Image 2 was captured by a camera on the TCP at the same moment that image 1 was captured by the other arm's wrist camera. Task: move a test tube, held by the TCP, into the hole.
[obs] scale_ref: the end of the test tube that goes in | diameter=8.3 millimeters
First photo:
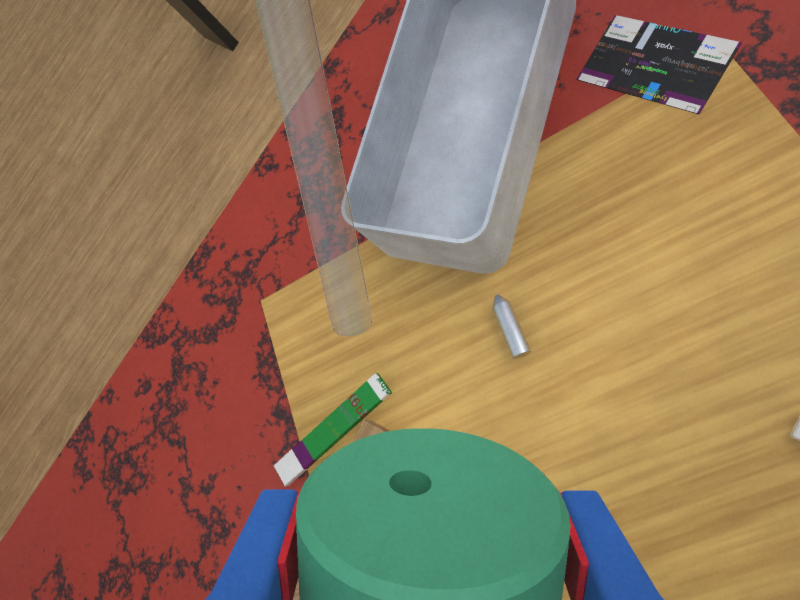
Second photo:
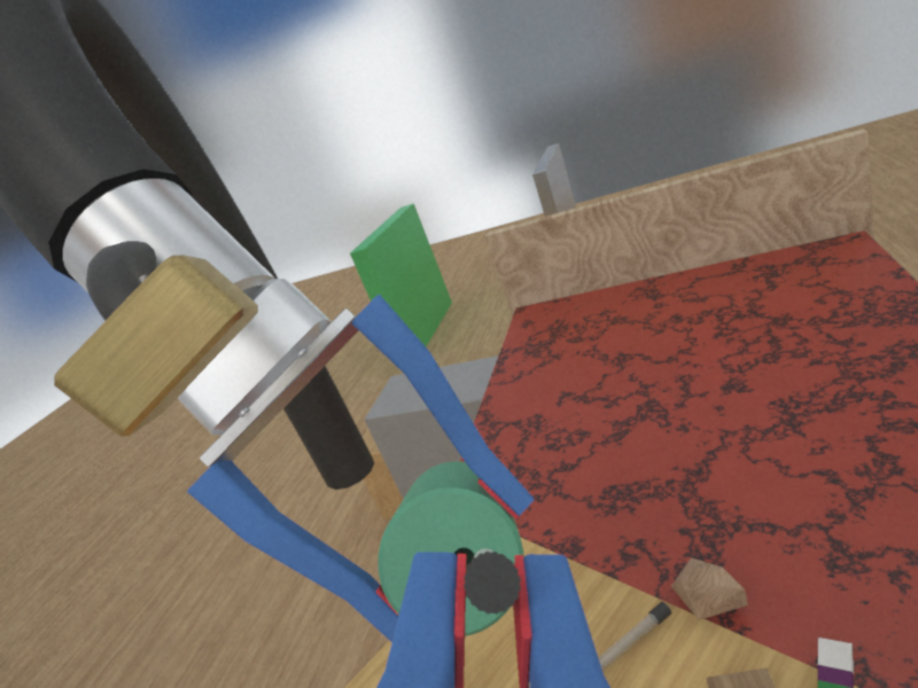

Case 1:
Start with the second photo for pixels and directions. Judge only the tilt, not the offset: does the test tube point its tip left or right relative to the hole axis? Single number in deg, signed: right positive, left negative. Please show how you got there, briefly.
Tip at [485, 561]
50 mm back along its center line: [488, 569]
If it were straight, that would be at [490, 620]
The difference has a component of 1.7 px left
At about 4.02 px/mm, that's 1.7 / 4.02 = 0.4 mm
Its back end leans asin(0.4 / 50) = 0° that way
Final answer: 0
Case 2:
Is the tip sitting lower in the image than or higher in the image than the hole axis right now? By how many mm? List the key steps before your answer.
Tip at [485, 561], hole at [463, 559]
Gap along the axis ≈ 36.2 mm
Pushed straight in, it lands at [483, 534]
Its miss has a component of 25.2 px up in the image
Scale that way ≈ 2.61 px/mm
Offset = 25.2 / 2.61 = 9.7 mm
Final answer: Higher, 9.7 mm
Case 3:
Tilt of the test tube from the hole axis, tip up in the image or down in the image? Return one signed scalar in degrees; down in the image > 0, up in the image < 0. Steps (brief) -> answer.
Tip at [485, 561]
50 mm back along its center line: [488, 569]
If it were straight, that would be at [490, 620]
The difference has a component of 48.8 px up in the image
At about 4.12 px/mm, that's 48.8 / 4.12 = 11.8 mm
Its back end leans asin(11.8 / 50) = 14° that way, so its tip points down in the image
Final answer: 14
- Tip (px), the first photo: [353, 327]
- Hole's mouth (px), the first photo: [410, 482]
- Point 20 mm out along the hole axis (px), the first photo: [412, 400]
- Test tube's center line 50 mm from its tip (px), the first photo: [294, 56]
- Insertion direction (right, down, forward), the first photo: [-0.02, 0.96, 0.26]
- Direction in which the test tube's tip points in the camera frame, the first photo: [0.15, 0.90, 0.42]
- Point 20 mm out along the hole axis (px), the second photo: [463, 575]
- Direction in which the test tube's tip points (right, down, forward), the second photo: [0.03, 0.31, 0.95]
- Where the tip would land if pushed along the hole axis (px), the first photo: [354, 483]
